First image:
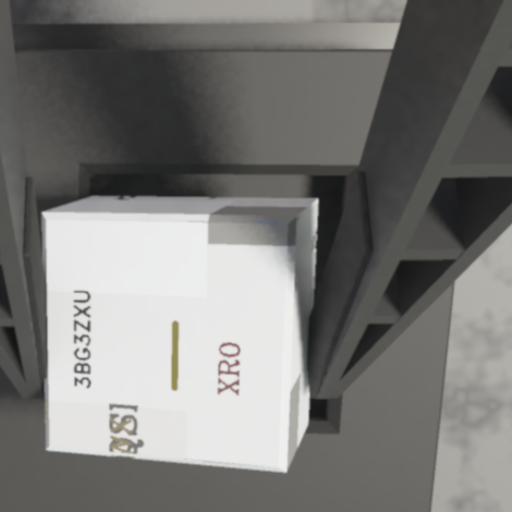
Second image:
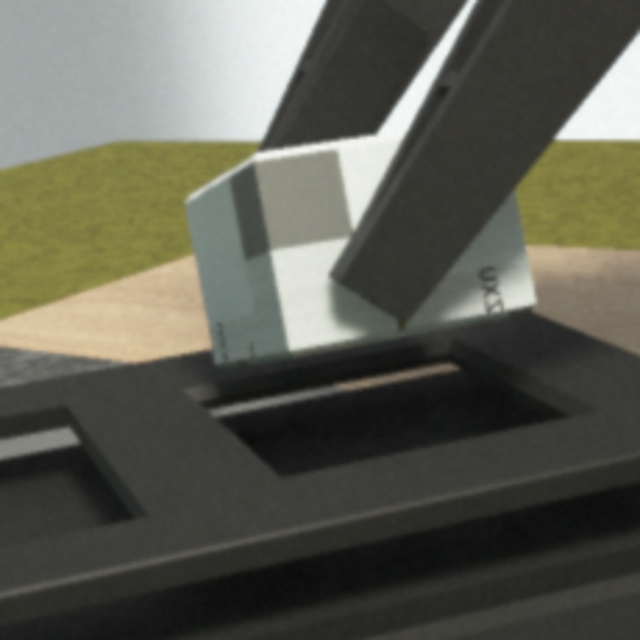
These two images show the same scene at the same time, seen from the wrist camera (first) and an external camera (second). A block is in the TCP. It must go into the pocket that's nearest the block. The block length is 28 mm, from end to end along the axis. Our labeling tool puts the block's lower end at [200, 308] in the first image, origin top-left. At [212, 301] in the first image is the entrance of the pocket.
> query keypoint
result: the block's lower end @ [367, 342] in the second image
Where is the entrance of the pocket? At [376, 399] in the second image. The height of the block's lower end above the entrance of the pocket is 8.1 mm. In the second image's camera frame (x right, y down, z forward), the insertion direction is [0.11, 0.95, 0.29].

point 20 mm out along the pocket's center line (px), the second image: [365, 267]
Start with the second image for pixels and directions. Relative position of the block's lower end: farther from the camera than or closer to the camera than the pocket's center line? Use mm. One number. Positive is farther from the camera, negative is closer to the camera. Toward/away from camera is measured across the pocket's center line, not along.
2.6
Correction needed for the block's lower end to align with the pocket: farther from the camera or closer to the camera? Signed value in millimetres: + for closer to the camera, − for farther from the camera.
2.6
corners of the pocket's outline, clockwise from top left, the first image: [89, 174], [349, 176], [329, 424], [84, 417]
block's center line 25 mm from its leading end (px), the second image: [336, 176]
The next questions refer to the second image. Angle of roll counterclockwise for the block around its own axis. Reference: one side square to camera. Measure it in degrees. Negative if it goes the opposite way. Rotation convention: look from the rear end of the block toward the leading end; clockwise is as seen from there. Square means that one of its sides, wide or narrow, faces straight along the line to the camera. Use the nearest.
22
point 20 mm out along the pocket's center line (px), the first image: [223, 325]
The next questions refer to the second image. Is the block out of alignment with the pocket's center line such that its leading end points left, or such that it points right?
right
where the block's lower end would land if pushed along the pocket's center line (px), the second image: [372, 394]
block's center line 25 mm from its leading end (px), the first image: [165, 338]
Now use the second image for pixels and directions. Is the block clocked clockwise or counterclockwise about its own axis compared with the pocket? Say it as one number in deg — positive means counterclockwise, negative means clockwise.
2
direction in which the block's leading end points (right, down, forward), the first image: [0.36, -0.25, 0.90]
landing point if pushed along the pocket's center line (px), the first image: [196, 299]
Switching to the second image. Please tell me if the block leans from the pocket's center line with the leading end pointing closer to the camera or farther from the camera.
closer
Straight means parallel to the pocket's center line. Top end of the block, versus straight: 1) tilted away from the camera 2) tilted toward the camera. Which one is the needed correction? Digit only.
2
